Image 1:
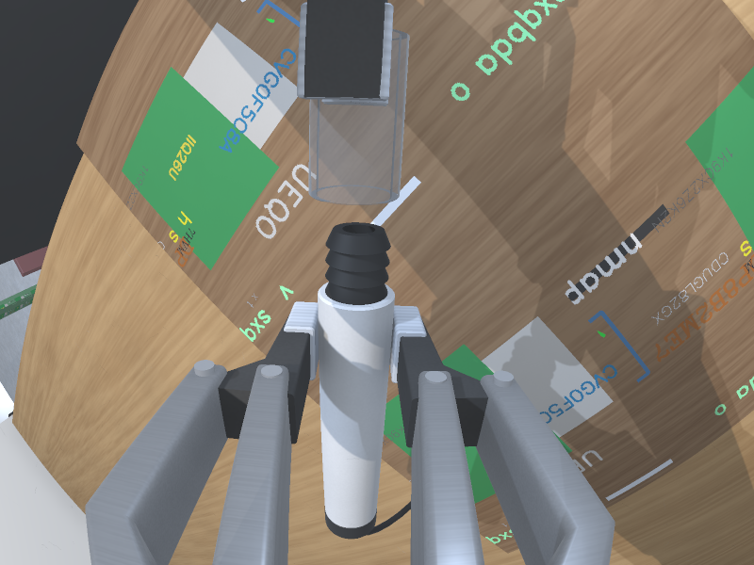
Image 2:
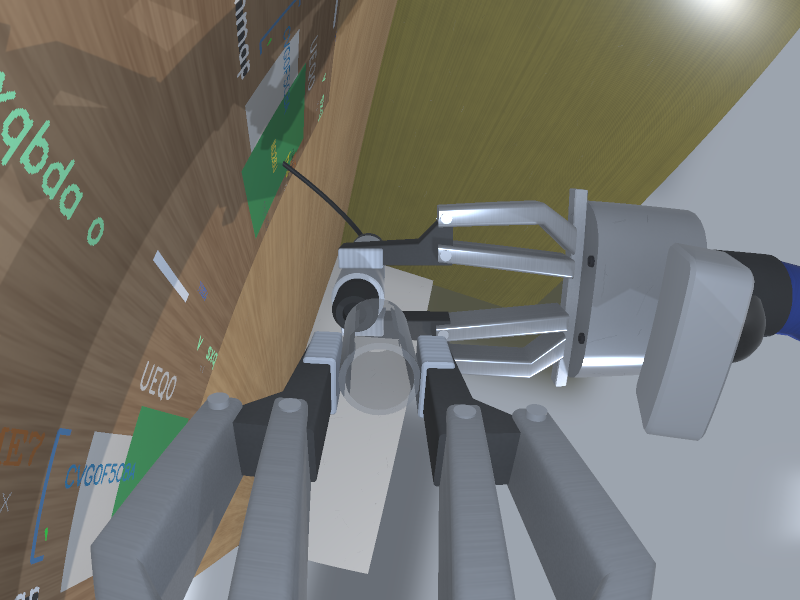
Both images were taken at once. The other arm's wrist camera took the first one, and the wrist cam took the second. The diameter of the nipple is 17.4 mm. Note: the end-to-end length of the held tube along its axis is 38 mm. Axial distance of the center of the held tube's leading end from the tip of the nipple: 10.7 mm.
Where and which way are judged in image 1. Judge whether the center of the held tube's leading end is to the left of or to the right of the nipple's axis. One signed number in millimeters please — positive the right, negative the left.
-1
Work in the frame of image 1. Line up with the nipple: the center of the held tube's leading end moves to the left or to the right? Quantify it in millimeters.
right, 1 mm
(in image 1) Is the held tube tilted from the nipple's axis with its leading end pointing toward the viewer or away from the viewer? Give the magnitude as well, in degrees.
away, 3°
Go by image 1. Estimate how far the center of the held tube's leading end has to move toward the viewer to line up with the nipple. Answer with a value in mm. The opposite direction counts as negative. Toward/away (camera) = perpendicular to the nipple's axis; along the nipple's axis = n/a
-8
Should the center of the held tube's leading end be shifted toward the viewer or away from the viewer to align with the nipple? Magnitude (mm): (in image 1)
away, 8 mm
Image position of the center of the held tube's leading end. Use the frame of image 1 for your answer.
(354, 194)
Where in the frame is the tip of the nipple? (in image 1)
(358, 228)
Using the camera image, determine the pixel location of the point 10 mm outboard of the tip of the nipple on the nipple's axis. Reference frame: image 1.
(360, 191)
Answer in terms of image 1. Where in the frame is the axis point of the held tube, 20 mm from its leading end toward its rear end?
(357, 109)
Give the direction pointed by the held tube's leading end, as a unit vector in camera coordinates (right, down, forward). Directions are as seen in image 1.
[-0.05, 0.90, 0.43]
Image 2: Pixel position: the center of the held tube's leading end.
(376, 328)
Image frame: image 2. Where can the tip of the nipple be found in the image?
(354, 314)
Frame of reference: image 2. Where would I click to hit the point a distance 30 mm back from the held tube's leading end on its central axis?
(378, 367)
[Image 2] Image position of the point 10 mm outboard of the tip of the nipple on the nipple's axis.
(352, 323)
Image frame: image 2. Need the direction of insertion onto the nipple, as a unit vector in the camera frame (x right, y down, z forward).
[-0.03, -0.30, 0.95]
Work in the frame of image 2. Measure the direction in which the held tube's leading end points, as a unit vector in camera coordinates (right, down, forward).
[-0.08, -0.30, 0.95]
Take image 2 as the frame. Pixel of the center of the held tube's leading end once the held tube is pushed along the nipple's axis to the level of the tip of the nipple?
(376, 317)
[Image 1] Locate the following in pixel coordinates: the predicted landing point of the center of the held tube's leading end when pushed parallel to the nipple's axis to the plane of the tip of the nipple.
(352, 237)
